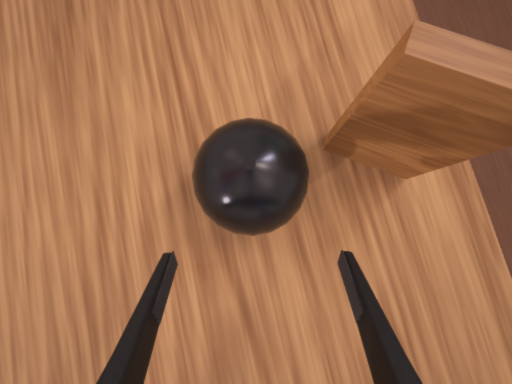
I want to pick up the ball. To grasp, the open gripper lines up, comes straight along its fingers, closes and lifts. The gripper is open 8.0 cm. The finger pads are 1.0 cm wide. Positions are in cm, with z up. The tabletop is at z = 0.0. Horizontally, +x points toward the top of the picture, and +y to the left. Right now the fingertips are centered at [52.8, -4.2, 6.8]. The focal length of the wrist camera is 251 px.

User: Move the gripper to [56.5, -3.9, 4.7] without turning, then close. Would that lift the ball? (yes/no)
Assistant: yes

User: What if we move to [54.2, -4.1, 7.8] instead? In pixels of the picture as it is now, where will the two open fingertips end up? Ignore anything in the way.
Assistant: [167, 229] and [341, 227]

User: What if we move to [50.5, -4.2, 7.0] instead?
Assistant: [172, 308] and [342, 307]
